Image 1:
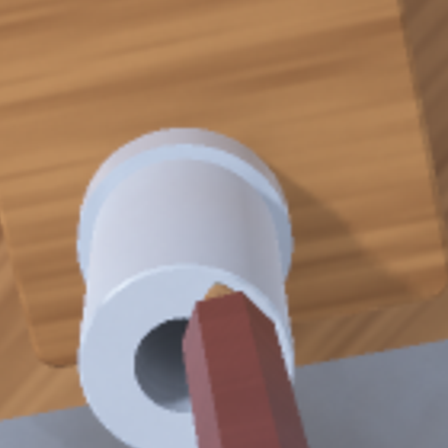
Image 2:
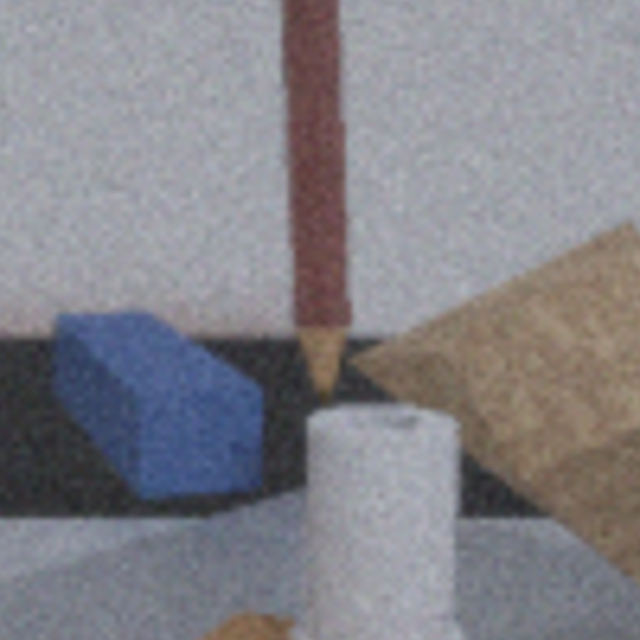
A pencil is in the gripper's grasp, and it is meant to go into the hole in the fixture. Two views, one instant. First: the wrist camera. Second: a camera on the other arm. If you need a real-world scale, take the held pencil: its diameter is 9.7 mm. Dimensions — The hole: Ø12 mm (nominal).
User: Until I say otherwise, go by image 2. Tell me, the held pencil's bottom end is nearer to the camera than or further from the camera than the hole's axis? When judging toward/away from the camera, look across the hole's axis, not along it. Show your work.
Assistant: Image 2: leading end at (324, 404), hole at (383, 421)
Image 1: leading end at (217, 285), hole at (186, 365)
Let g be the gap along the axis, d the offset away from image 2's camera, and s the offset to the right in image 2
s ≈ -9.4 mm
In image 2 it looks 2.4 mm out along the axis: 0.97 g + 0.23 d = 2.4
In image 1 it looks -8.7 mm out along the axis: 0.43 g + 0.76 d + 0.48 s = -8.7
Solving: g = 4.4 mm, d = -8.0 mm
Answer: nearer
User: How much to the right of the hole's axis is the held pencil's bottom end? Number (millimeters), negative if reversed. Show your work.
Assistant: Leading end at (324, 404), hole at (383, 421)
Gap along the axis ≈ 4.4 mm
Pushed straight in, it lands at (324, 432)
Its miss has a component of 58.7 px to the left
Scale that way ≈ 6.27 px/mm
Offset = 58.7 / 6.27 = 9.4 mm
Answer: -9.4
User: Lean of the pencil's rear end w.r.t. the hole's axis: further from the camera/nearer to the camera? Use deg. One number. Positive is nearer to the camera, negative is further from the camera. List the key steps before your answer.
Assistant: If it were straight, the pencil would be seen about 77° from end-on
It's seen about 79° from end-on
Its rear end leans 79 - 77 = 2° further from the camera, so its leading end points nearer to the camera
Answer: -2
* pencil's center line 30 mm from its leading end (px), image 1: (244, 412)
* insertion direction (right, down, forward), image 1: [0.06, -0.29, 0.96]
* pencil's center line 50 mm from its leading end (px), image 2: (312, 82)
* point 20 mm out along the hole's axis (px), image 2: (386, 299)
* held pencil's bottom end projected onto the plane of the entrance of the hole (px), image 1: (216, 269)
